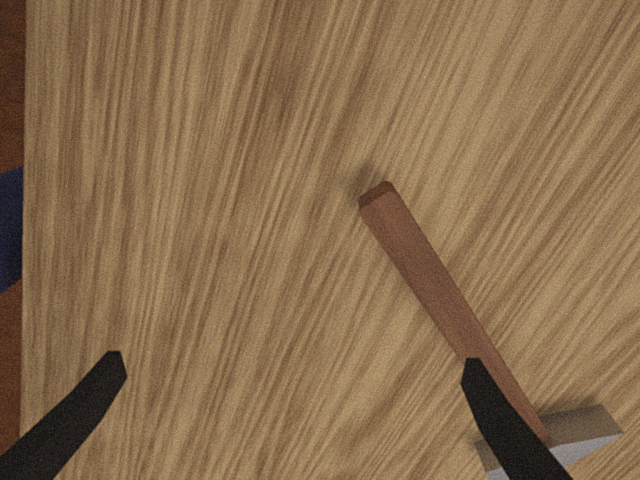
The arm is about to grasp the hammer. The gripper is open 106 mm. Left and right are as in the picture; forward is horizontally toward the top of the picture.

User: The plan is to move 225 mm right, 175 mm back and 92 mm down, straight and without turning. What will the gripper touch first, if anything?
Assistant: Nothing

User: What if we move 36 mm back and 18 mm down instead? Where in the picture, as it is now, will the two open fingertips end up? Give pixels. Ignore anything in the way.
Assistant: (165, 399) and (433, 404)

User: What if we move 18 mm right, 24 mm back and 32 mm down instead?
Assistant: (217, 352) and (473, 357)
